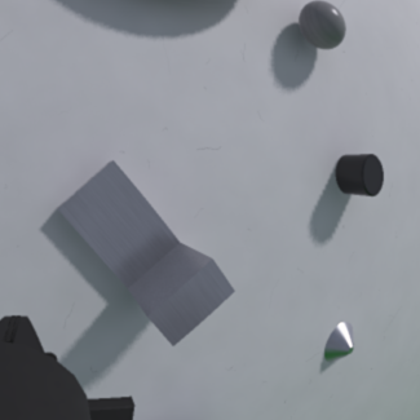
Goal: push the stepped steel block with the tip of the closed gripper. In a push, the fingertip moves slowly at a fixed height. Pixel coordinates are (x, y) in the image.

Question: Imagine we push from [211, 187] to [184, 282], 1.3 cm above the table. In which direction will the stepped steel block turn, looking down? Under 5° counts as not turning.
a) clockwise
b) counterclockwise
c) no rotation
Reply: a
